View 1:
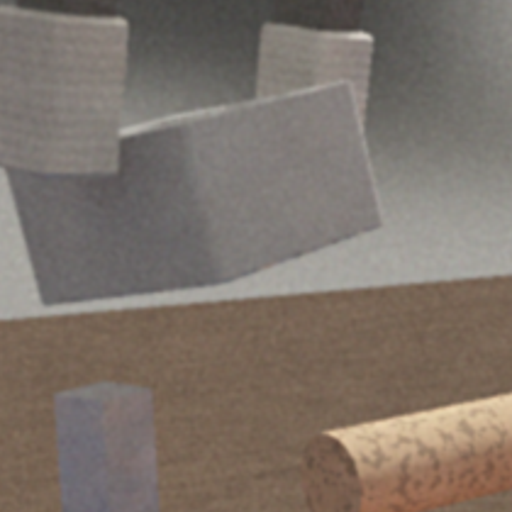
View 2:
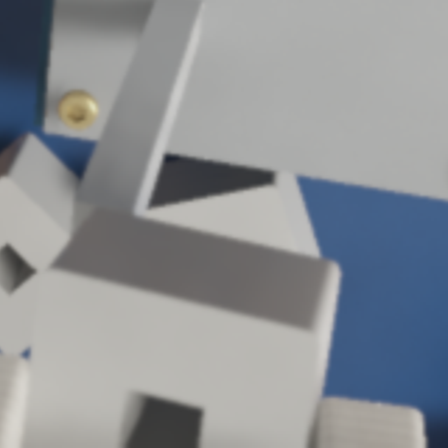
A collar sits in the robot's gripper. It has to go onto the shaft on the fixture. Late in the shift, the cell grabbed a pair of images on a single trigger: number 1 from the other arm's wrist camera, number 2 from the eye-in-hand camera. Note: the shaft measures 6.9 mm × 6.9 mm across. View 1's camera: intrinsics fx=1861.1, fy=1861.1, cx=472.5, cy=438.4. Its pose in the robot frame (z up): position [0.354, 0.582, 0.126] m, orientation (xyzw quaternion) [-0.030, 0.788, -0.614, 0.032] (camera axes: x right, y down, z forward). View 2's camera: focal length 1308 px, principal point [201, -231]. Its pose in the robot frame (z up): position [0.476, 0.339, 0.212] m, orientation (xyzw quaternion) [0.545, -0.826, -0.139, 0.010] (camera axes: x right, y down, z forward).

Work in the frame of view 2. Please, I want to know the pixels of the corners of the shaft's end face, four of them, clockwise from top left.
[73, 201], [134, 211], [128, 265], [68, 254]
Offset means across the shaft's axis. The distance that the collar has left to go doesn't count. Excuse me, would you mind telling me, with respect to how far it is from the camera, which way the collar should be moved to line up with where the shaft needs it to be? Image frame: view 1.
Nearer the camera
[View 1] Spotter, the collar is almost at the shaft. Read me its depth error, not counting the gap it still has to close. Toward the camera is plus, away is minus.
-6.3 mm
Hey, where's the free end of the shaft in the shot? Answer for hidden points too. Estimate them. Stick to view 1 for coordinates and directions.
[103, 391]
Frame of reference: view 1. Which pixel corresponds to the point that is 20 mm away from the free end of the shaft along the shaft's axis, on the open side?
[90, 194]
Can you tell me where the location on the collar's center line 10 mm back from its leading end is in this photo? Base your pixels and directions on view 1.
[191, 171]
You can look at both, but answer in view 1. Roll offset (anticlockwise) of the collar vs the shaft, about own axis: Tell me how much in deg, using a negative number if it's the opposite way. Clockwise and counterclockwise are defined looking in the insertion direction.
0
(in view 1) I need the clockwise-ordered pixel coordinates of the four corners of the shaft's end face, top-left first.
[54, 393], [104, 381], [152, 389], [102, 401]
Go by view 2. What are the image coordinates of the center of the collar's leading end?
[196, 354]
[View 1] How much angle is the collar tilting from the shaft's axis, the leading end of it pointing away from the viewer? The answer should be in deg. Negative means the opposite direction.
-3
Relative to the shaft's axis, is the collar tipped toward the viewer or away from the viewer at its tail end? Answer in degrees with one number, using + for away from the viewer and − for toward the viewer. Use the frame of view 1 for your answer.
3
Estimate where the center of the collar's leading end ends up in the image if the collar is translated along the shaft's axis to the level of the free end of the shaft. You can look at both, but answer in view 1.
[220, 373]
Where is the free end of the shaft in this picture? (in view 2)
[101, 233]
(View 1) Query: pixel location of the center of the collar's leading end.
[215, 265]
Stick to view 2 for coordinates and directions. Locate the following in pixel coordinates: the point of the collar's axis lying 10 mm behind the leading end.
[173, 405]
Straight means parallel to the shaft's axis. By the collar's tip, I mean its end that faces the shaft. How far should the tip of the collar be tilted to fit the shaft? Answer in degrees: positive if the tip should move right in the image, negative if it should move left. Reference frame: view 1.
-11°
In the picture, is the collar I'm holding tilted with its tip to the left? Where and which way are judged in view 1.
No
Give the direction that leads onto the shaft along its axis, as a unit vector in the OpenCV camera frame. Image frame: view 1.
[0.01, 0.97, 0.24]
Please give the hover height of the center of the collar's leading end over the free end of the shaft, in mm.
11.5
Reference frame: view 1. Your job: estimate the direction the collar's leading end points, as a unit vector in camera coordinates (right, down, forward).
[0.21, 0.95, 0.22]
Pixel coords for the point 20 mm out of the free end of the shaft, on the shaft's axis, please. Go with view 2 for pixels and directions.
[58, 352]
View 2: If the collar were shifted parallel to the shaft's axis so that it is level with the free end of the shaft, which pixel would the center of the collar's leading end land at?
[210, 285]
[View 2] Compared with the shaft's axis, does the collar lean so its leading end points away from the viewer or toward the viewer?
Away
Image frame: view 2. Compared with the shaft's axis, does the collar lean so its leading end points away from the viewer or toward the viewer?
Away
